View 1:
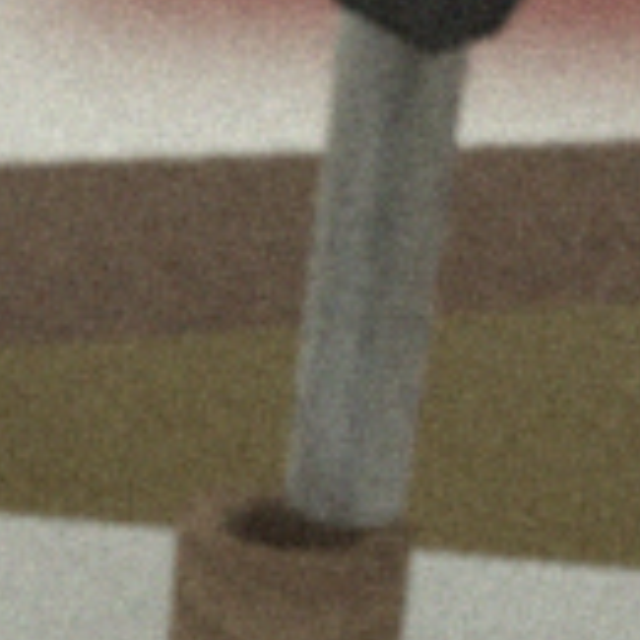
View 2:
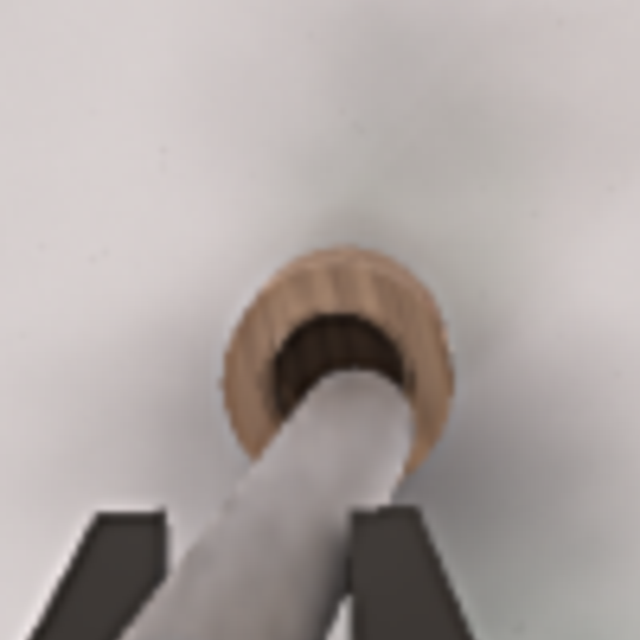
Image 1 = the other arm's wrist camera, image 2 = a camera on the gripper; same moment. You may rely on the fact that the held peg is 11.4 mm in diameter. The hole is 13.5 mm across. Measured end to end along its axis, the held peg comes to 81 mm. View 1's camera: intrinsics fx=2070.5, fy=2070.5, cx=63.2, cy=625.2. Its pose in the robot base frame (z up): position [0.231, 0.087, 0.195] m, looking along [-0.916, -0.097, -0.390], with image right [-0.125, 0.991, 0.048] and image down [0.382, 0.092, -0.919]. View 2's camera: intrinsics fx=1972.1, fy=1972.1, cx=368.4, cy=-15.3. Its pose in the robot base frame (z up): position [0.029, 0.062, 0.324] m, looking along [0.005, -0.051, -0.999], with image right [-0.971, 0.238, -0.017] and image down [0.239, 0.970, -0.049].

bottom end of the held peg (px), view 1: [344, 499]
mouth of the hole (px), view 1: [295, 523]
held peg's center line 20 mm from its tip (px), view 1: [370, 301]
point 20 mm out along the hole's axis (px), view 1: [315, 319]
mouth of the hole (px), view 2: [337, 381]
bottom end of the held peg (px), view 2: [356, 428]
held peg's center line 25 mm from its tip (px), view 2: [318, 492]
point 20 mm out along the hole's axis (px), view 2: [330, 415]
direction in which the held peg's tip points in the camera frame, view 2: [0.12, 0.01, 0.99]
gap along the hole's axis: 2.5 mm
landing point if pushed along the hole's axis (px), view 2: [357, 423]
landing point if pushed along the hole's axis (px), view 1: [342, 524]
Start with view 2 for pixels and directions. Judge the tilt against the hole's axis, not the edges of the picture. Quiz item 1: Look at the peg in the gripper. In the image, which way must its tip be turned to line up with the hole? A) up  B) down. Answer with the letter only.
B
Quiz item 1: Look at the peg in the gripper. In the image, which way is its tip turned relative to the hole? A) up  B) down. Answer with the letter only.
A
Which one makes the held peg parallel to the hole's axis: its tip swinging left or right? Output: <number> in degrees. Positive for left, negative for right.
+6
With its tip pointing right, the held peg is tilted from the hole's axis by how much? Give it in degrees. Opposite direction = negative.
+6
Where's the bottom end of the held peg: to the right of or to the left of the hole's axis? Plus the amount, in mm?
1.9 mm right
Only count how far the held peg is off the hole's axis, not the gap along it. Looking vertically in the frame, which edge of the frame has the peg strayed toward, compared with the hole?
The bottom edge
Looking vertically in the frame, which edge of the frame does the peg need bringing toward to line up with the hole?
The top edge
